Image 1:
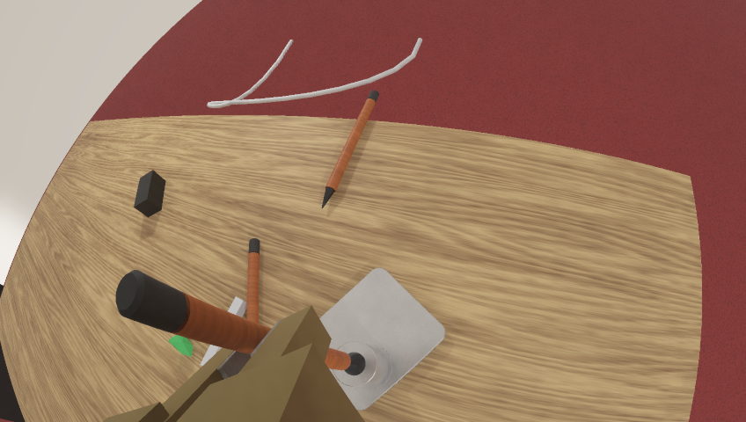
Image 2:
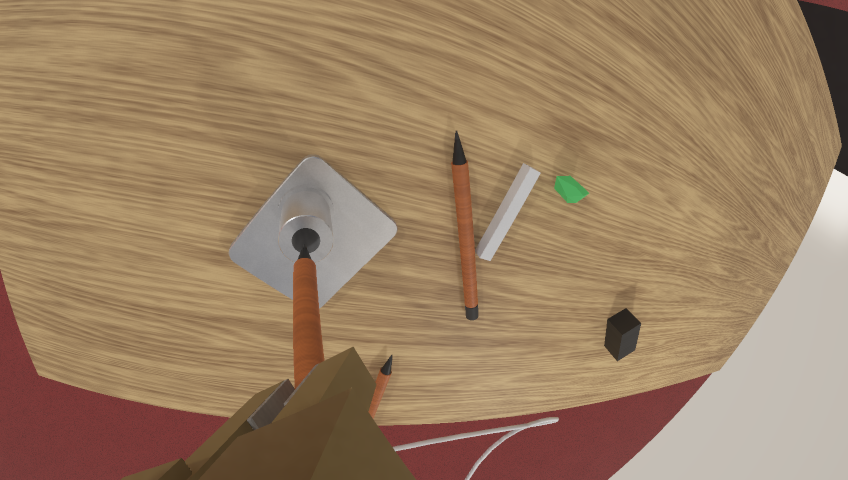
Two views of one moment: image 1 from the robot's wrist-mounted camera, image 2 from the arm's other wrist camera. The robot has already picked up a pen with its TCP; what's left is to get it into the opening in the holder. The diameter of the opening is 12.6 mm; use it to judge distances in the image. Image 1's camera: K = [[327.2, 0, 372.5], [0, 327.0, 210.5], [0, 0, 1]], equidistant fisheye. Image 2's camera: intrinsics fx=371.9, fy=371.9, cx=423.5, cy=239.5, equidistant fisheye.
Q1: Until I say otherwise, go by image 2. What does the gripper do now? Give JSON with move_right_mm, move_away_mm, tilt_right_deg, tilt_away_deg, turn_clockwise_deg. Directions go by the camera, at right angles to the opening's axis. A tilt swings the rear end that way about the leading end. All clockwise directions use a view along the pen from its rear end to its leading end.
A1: {"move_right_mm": 0.7, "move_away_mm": -0.1, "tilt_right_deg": 0, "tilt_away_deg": 0, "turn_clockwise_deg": 0}
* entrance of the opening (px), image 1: (353, 363)
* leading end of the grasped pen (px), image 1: (353, 363)
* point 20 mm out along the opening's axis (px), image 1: (340, 361)
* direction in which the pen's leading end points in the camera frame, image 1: [0.25, 0.49, 0.84]
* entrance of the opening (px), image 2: (305, 241)
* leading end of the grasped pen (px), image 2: (304, 244)
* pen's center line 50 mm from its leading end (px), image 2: (306, 325)
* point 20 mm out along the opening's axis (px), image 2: (306, 266)
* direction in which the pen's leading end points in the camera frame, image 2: [-0.28, -0.49, 0.83]
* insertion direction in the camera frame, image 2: [-0.28, -0.49, 0.83]
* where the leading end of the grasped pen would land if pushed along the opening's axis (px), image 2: (304, 241)
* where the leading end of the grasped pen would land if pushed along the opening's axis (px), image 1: (355, 363)
